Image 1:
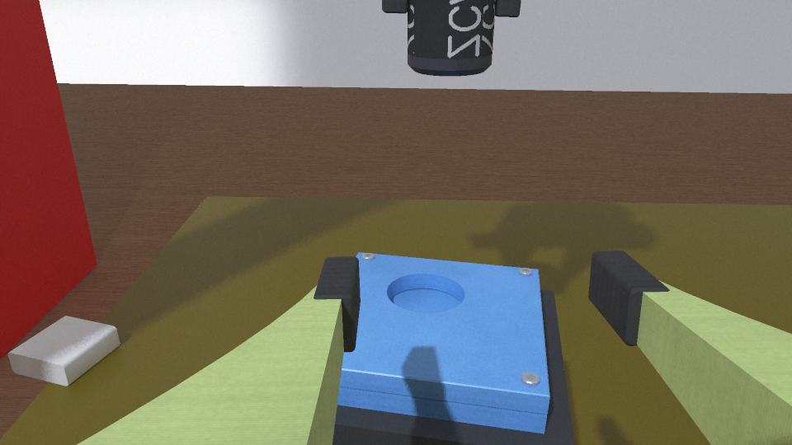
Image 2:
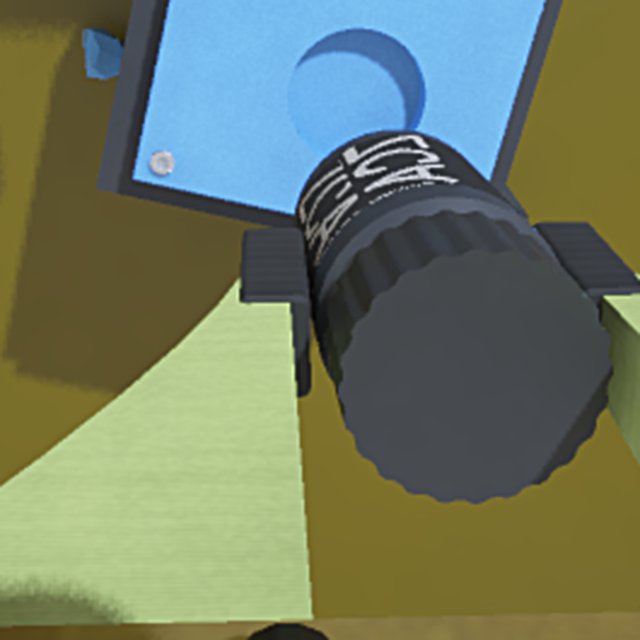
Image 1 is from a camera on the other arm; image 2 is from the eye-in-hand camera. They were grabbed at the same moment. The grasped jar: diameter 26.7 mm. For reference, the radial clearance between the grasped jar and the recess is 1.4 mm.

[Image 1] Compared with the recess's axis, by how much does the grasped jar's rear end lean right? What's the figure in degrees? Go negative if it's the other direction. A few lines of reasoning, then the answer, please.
Leading end at (449, 69)
10 mm back along its center line: (450, 37)
If it were straight, that would be at (450, 37)
The difference has a component of 0.7 px left
At about 3.2 px/mm, that's 0.7 / 3.2 = 0.2 mm
Its rear end leans asin(0.2 / 10) = 1° that way, so its leading end points right
Answer: -1

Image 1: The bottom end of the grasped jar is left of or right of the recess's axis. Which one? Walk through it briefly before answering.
Leading end at (449, 69), recess at (425, 292)
Gap along the axis ≈ 81.7 mm
Pushed straight in, it lands at (437, 291)
Its miss has a component of 12.1 px right
Scale that way ≈ 2.66 px/mm
Offset = 12.1 / 2.66 = 4.5 mm
Answer: right
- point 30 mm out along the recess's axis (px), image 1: (428, 218)
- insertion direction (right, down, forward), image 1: [-0.01, 0.91, 0.41]
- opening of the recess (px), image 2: (356, 97)
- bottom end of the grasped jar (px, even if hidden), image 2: (389, 222)
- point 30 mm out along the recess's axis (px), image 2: (374, 130)
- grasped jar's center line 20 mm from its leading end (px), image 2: (417, 274)
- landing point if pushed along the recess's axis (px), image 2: (334, 99)
